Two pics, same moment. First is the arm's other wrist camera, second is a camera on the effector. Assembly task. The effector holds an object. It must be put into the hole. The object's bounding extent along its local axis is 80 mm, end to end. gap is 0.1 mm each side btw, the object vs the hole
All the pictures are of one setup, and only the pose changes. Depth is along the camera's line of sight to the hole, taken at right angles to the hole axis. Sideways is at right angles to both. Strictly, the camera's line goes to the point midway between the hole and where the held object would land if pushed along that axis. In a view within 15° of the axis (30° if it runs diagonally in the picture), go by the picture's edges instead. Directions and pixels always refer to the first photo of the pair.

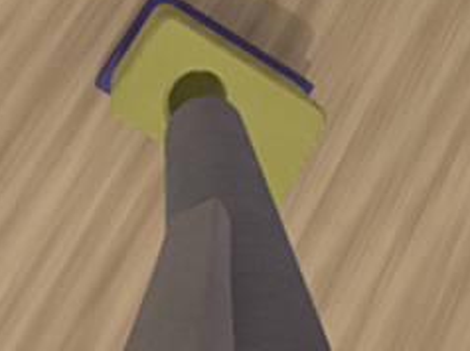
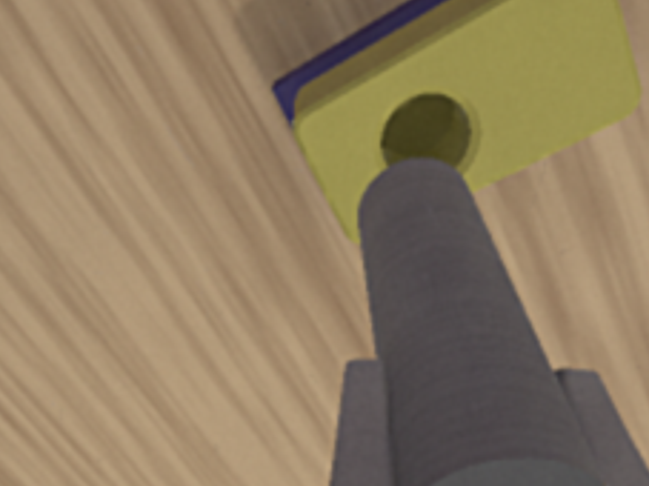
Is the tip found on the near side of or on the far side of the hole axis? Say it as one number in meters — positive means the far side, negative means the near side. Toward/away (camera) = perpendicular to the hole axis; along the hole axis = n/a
-0.0086
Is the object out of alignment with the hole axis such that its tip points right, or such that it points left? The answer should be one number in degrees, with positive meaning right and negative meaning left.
4
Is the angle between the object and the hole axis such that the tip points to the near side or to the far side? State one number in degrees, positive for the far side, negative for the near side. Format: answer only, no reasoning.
-1
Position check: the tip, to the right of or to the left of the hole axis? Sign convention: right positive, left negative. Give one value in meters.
-0.0018

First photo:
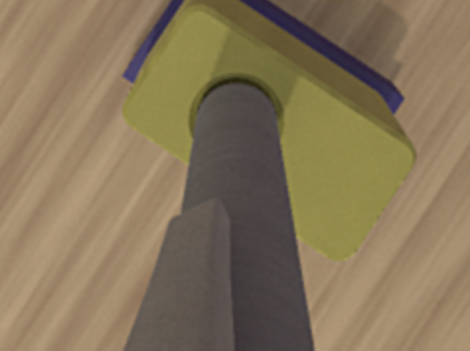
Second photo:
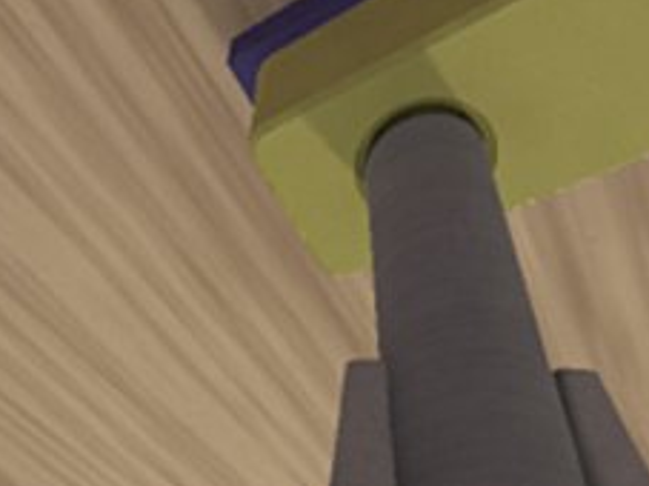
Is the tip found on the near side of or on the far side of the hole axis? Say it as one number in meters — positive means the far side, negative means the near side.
0.0000
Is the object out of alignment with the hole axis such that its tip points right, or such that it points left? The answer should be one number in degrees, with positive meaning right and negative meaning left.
0
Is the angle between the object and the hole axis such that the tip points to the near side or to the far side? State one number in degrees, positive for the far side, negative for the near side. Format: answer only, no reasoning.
0
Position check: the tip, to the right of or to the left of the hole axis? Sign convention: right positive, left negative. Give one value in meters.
0.0000

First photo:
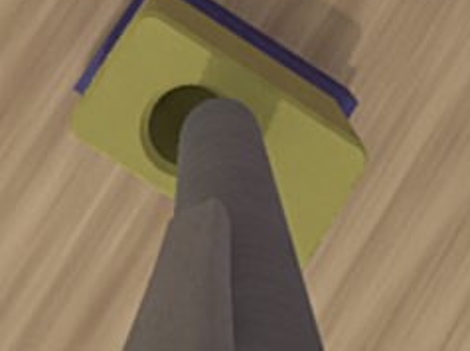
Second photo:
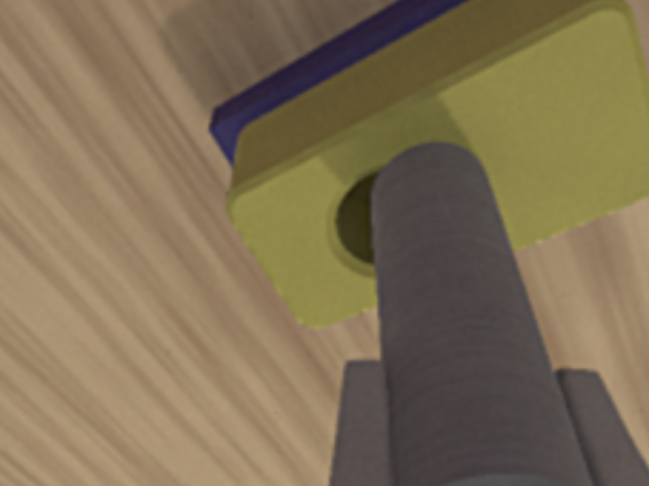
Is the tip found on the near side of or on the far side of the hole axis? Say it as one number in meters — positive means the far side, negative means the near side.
0.0028
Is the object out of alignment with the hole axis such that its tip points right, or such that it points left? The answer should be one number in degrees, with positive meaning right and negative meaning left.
-1
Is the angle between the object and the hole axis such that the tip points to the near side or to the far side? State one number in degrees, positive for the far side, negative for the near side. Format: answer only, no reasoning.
2
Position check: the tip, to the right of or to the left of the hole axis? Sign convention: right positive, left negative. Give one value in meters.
0.0086

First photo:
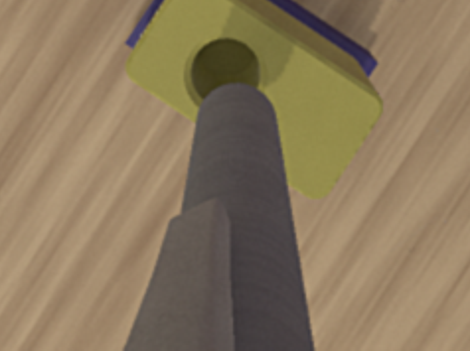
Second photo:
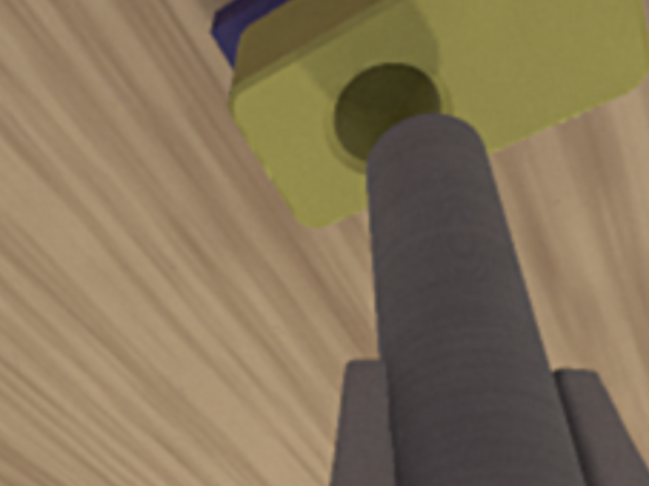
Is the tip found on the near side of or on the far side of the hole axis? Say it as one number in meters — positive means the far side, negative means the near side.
0.0045
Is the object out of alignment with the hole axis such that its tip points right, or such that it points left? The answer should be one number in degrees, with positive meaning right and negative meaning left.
0
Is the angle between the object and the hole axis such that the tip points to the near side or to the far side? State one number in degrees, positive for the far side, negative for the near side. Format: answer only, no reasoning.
0
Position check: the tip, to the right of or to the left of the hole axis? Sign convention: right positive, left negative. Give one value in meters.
0.0036

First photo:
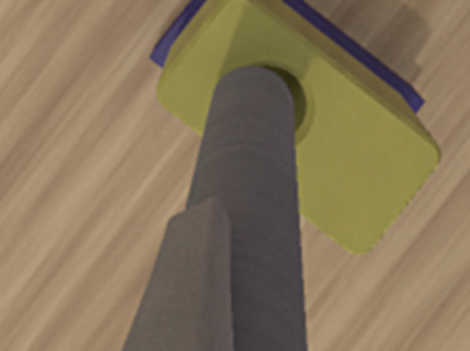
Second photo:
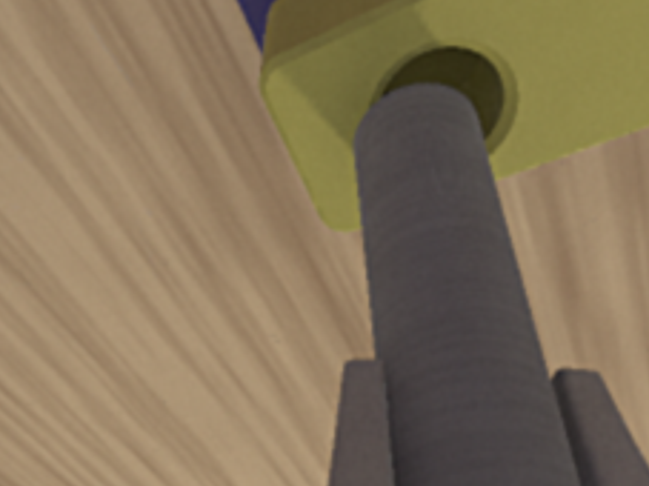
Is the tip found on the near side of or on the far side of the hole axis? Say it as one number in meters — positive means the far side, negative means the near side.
-0.0034
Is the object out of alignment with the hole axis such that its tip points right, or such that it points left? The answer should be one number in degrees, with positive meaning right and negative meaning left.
5
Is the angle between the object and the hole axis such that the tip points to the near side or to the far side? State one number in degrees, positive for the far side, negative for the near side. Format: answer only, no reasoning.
-5
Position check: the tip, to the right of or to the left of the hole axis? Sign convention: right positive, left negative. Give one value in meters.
-0.0043
